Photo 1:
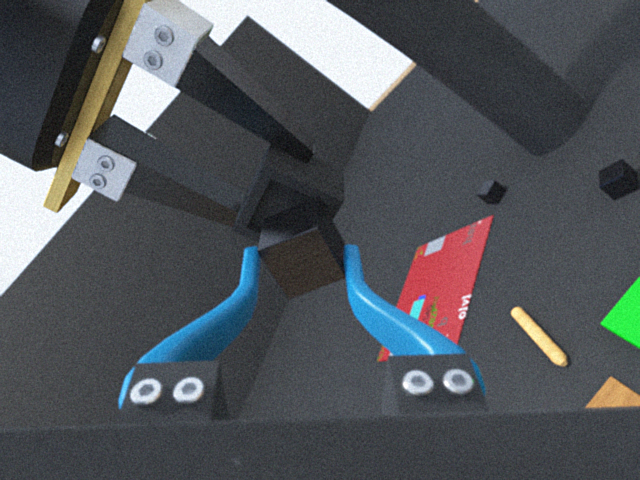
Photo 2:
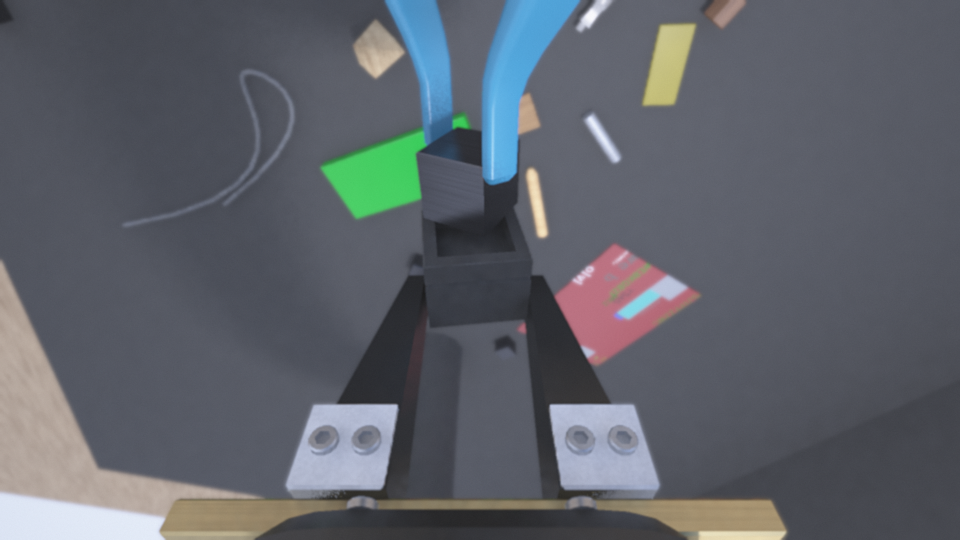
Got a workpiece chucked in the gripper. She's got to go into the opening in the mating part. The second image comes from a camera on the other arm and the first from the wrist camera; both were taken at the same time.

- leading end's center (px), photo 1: [305, 230]
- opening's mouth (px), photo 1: [286, 216]
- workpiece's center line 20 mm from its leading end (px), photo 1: [302, 264]
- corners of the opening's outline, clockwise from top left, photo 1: [270, 178], [328, 205], [301, 251], [246, 227]
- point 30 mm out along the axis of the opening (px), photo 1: [277, 270]
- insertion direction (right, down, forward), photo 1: [0.03, -0.55, 0.83]
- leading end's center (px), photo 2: [471, 211]
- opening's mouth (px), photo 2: [472, 232]
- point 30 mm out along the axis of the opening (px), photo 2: [471, 127]
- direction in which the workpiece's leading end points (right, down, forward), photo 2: [0.03, 0.77, 0.63]
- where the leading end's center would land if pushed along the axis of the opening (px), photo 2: [471, 218]
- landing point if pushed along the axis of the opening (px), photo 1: [305, 226]

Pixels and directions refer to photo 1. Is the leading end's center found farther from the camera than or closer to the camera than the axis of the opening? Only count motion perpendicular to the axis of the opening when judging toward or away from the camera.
farther

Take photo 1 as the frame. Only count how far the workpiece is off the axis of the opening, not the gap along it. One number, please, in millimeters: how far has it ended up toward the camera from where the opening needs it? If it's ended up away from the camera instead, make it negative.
-3 mm

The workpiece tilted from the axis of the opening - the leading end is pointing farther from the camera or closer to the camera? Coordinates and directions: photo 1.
farther

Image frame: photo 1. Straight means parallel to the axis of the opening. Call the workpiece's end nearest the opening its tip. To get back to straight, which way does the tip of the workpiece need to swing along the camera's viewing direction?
Toward the camera

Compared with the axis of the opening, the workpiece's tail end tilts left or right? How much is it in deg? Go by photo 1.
right, 1°

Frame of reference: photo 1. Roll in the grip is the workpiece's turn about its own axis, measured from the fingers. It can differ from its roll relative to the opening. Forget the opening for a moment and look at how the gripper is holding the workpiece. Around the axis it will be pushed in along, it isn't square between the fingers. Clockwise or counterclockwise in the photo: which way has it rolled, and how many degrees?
counterclockwise, 26 degrees

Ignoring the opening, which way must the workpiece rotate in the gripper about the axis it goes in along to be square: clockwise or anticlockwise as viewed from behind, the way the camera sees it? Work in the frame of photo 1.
clockwise

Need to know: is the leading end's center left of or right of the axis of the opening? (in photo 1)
right

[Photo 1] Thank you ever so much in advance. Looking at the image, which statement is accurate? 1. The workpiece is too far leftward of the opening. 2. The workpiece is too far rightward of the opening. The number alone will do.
2

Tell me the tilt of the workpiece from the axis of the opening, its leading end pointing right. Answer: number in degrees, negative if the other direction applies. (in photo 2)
2

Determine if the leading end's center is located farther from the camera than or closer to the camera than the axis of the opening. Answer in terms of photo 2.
farther

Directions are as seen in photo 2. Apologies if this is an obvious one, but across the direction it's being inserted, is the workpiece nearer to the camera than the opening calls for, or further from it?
further
